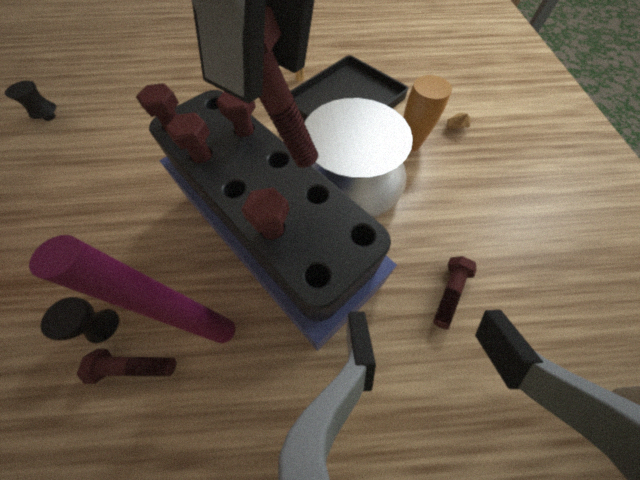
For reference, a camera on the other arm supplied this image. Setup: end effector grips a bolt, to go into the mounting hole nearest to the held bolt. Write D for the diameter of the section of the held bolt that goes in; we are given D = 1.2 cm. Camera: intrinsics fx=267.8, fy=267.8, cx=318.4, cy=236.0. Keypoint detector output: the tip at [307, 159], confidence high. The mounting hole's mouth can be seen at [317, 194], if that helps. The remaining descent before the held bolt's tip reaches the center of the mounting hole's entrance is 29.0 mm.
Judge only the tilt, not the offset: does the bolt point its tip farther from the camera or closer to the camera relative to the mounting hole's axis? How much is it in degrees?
8 deg closer
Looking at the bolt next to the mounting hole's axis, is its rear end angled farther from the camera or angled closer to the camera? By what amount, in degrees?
8 deg farther
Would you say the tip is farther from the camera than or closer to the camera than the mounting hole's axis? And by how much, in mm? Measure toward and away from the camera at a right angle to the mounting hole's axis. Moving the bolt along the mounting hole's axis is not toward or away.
1.0 mm closer
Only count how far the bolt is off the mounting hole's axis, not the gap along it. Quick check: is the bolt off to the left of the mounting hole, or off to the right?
It's off to the left.
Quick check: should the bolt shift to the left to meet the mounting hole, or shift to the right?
It should shift to the right.
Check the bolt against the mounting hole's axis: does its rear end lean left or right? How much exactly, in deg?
20 deg left
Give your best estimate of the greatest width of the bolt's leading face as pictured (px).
25
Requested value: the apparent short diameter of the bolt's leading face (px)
15
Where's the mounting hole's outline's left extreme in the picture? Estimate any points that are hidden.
[306, 194]
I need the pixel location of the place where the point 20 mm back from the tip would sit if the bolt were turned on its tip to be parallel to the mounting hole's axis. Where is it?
[305, 124]
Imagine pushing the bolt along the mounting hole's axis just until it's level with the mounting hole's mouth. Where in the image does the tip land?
[309, 195]
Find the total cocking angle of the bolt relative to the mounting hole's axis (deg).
21
